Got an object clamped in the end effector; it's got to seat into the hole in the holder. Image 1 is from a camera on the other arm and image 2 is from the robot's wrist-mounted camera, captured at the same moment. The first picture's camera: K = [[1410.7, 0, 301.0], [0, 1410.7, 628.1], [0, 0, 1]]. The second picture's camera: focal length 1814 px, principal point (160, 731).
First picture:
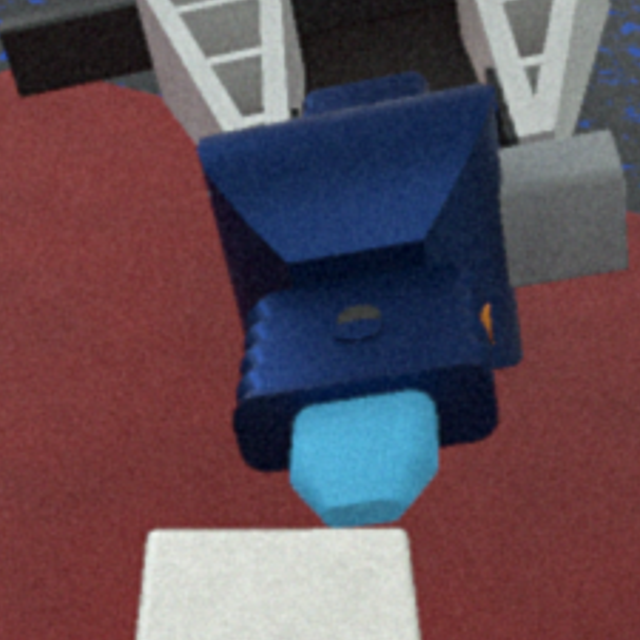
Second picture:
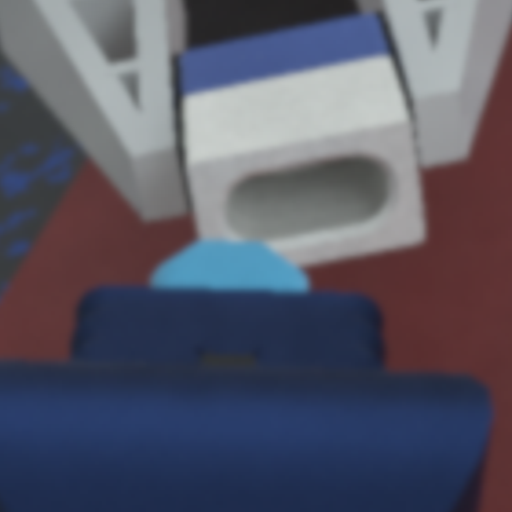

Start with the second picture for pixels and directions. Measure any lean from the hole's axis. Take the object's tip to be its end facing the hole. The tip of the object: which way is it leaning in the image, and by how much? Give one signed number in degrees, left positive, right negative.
-3°
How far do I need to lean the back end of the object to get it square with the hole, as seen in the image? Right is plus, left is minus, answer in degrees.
3°
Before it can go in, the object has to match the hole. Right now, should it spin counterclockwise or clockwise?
counterclockwise
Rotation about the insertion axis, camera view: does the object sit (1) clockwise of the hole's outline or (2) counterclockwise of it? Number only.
1
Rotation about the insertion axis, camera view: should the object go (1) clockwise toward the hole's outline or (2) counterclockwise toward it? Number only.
2
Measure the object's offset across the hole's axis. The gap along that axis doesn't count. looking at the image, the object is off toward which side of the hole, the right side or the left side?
the left side
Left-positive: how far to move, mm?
-5.9 mm
